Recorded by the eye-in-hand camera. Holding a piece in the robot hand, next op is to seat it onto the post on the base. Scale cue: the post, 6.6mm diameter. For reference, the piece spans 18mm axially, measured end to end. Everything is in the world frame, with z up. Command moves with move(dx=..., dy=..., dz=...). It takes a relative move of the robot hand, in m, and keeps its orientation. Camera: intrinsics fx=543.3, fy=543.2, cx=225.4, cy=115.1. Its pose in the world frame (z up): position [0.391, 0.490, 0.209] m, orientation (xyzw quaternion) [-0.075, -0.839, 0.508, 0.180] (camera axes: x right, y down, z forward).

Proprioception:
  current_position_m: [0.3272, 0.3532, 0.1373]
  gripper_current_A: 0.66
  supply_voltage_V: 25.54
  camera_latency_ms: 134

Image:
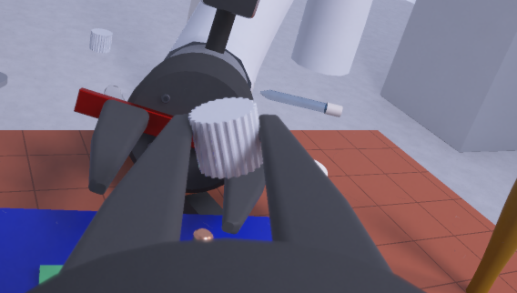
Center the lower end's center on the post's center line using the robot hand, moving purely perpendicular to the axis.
move(dx=0.0024, dy=-0.0012, dz=0.0000)
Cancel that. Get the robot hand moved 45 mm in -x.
move(dx=-0.0450, dy=0.0000, dz=0.0000)
